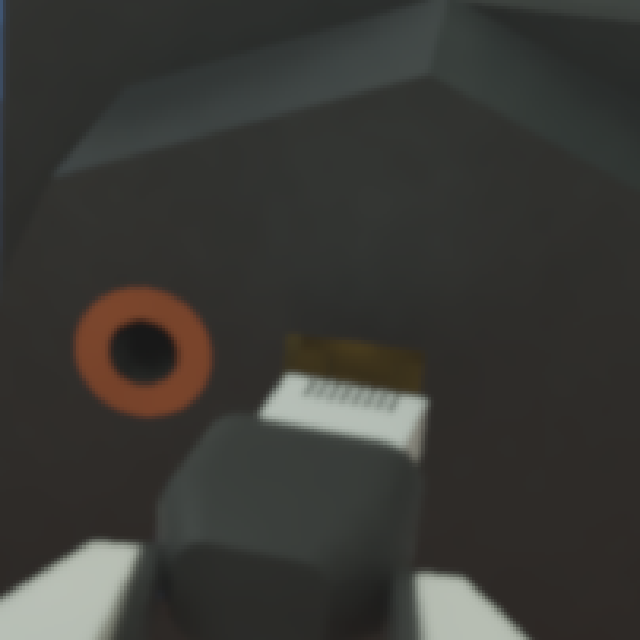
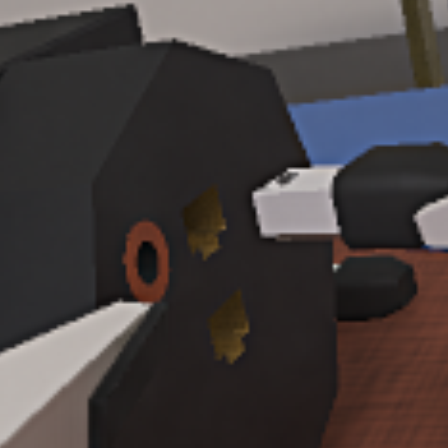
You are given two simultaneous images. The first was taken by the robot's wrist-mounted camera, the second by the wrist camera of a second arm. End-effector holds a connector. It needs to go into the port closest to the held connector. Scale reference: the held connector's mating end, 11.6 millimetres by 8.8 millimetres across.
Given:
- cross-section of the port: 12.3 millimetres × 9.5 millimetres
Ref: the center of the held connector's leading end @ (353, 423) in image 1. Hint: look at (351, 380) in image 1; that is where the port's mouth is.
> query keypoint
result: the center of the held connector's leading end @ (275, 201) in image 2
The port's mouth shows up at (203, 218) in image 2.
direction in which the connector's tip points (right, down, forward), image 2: [-0.89, 0.02, 0.45]

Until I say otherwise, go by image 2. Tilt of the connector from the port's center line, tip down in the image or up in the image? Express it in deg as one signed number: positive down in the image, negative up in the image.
-2
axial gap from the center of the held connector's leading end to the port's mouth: 12.3 mm

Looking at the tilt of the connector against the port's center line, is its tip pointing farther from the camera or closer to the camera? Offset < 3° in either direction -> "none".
farther

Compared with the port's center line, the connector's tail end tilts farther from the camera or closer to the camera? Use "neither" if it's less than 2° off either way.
closer
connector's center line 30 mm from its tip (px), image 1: (258, 586)

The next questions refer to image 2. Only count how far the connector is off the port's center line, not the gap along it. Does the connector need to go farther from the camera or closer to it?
Closer to the camera, by 0.7 mm.
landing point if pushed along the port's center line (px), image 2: (204, 206)
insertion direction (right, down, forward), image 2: [-0.94, 0.05, 0.34]
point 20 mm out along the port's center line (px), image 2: (319, 209)
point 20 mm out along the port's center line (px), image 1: (326, 476)
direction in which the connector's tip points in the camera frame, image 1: [0.24, -0.40, 0.89]

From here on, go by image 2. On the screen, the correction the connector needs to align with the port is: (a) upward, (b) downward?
(b) downward

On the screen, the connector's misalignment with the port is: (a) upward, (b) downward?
(a) upward
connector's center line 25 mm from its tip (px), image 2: (420, 194)
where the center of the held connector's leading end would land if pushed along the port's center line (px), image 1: (366, 366)

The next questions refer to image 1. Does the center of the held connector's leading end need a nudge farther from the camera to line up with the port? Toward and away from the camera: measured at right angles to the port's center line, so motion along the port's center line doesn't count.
yes

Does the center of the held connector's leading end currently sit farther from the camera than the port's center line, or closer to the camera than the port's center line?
closer
